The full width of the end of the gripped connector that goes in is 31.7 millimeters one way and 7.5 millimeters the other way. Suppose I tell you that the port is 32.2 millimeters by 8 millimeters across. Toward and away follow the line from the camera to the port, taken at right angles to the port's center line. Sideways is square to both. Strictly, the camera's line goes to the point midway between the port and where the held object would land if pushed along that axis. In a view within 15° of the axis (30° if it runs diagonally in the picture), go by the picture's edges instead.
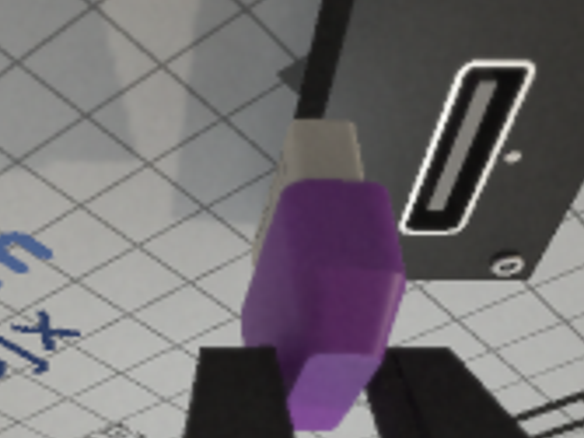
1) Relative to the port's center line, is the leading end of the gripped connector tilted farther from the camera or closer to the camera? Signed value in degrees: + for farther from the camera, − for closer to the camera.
-6
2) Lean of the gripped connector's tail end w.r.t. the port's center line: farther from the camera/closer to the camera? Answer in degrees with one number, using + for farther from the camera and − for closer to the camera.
+6
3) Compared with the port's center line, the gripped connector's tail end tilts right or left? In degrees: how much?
Left, 7°
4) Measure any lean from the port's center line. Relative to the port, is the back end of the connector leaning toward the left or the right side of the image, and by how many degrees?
Toward the left side, 7 degrees
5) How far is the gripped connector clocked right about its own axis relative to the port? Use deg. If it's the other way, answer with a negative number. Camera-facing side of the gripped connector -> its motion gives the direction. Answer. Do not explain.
0
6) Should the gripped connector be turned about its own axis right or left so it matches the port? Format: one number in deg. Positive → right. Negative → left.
0
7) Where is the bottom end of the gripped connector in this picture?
(297, 190)
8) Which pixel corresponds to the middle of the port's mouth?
(461, 154)
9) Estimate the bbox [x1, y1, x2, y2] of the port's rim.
[402, 65, 531, 230]
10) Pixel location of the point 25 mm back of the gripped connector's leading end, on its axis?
(321, 380)
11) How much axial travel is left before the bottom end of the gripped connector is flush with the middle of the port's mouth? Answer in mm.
6.1 mm
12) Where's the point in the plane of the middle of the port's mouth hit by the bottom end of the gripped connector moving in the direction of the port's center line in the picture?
(288, 156)
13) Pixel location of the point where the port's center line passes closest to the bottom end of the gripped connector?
(477, 189)
